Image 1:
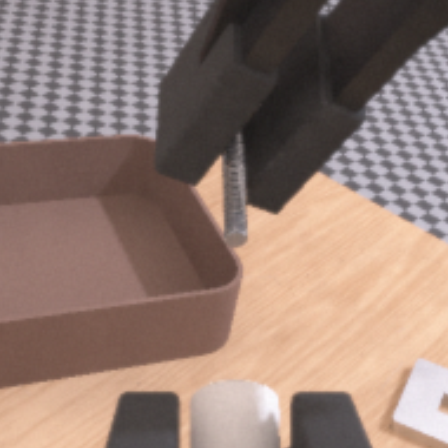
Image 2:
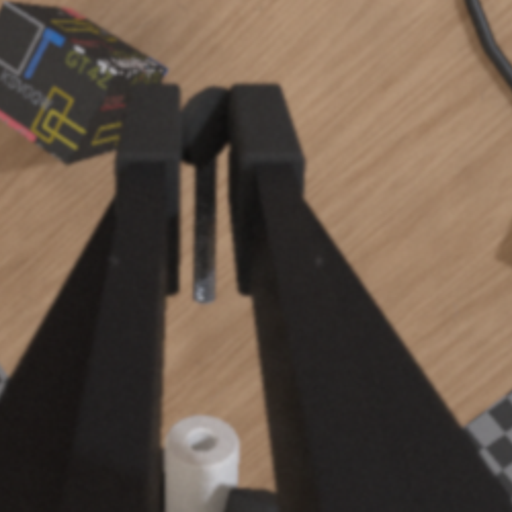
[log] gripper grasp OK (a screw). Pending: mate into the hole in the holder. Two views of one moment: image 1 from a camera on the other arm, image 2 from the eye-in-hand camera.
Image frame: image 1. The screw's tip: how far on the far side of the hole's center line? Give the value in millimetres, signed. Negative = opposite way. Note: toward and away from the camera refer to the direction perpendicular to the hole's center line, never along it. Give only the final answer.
-1.1

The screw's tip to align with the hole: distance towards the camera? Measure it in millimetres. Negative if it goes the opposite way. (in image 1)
-1.1

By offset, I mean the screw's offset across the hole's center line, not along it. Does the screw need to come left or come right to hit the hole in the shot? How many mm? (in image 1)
Left, 0.7 mm

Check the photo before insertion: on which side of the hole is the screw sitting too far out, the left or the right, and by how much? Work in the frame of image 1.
The right, 0.7 mm

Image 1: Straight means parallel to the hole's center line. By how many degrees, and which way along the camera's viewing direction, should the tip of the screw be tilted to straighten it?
2° away from the camera

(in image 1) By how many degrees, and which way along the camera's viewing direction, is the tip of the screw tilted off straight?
2° toward the camera
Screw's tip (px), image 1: (236, 240)
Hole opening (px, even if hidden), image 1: (234, 400)
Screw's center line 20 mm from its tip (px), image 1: (232, 152)
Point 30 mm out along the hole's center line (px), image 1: (231, 239)
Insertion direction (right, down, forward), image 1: [0.00, 0.85, -0.53]
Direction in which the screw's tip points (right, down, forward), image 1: [0.02, 0.83, -0.56]
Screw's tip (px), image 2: (203, 298)
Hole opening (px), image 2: (201, 439)
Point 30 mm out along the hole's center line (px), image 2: (203, 288)
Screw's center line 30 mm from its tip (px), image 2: (206, 126)
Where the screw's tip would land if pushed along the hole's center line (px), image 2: (202, 445)
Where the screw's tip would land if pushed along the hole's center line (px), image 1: (238, 396)
